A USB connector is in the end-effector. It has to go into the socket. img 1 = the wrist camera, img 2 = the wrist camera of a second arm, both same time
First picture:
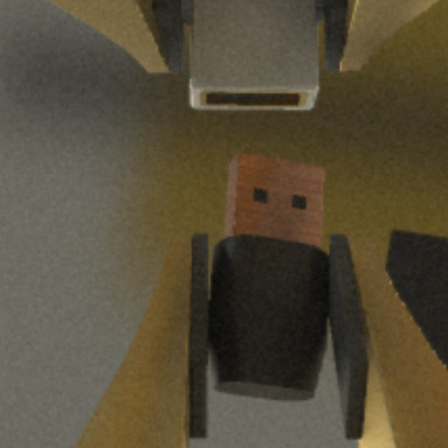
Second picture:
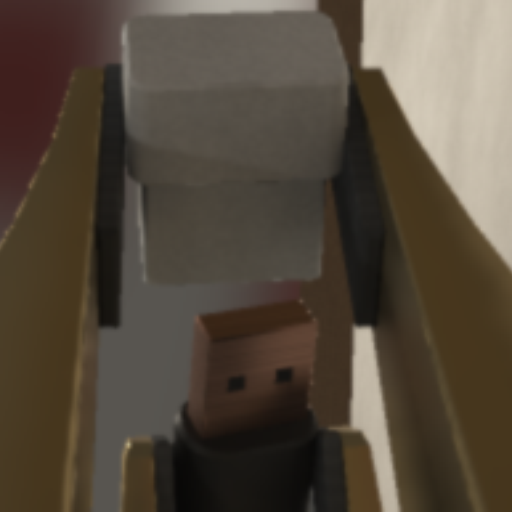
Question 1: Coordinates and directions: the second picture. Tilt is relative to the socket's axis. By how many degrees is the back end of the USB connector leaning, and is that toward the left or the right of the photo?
3.0°, toward the left.

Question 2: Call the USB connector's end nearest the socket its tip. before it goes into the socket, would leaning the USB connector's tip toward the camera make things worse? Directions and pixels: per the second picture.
no

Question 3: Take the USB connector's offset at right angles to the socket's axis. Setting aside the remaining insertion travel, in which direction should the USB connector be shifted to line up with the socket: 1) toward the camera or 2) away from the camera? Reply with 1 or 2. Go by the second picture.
1

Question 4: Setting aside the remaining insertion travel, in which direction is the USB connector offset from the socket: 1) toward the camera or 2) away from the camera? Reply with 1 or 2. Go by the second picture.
2

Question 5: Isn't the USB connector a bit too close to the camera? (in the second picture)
No

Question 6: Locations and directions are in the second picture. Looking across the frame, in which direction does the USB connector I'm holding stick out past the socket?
To the right.

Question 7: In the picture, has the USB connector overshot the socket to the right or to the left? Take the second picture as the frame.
It has overshot to the right.

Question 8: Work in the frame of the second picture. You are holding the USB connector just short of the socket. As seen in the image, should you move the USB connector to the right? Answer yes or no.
No
